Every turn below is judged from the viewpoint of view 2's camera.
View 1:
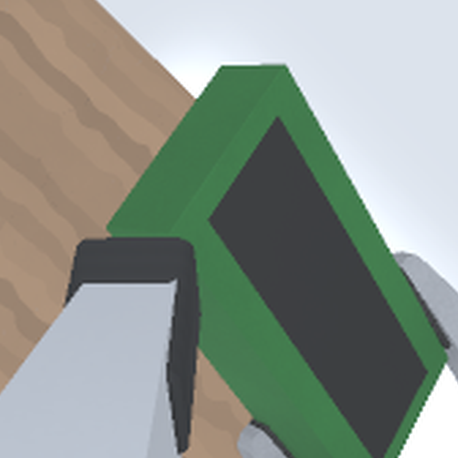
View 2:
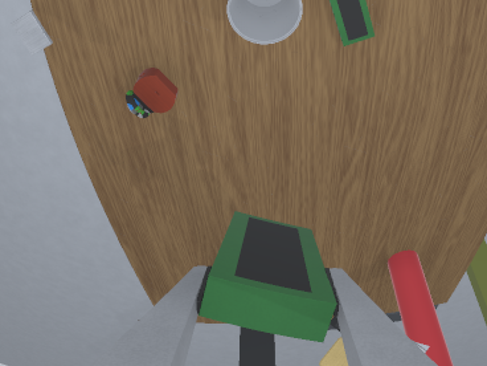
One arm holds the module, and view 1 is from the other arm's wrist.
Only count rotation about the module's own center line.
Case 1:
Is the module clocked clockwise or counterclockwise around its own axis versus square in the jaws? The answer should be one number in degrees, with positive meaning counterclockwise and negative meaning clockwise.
-13

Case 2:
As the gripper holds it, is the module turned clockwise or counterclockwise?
clockwise
